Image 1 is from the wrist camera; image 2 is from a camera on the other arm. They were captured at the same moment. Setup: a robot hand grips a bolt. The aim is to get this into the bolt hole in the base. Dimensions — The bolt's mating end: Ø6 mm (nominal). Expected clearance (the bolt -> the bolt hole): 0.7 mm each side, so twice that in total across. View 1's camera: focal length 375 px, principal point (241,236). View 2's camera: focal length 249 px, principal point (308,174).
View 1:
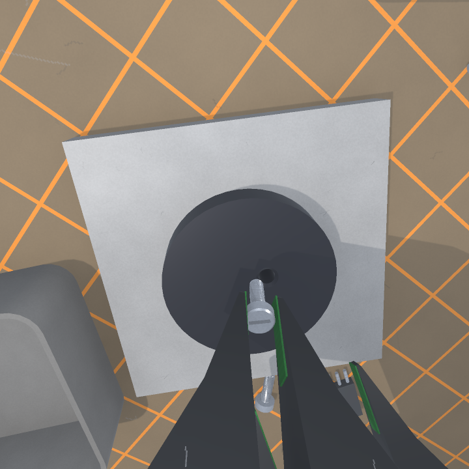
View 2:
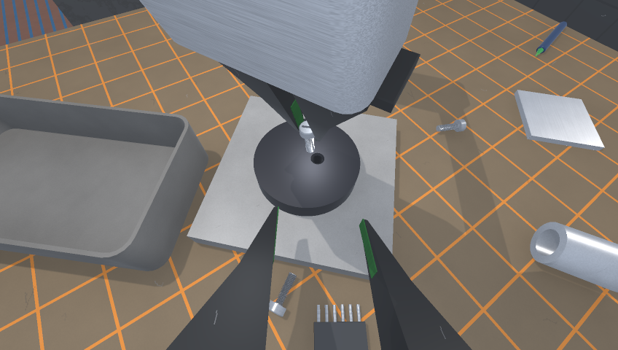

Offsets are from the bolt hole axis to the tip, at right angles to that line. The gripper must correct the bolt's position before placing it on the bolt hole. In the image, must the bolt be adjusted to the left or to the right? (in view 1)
To the right
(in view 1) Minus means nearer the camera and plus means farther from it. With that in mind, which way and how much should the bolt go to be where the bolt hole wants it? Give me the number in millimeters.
+2.3 mm
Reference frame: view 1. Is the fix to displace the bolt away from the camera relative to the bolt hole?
Yes
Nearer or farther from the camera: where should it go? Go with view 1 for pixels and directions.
farther
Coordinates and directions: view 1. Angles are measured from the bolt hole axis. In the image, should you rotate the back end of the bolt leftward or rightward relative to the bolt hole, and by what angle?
Rightward, 5°
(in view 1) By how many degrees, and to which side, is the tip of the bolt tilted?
5° to the right
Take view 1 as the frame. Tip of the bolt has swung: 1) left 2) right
2
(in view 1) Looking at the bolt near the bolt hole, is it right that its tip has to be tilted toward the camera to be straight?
No
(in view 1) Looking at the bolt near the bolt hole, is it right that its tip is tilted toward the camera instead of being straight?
Yes
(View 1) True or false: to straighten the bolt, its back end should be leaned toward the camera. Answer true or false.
true
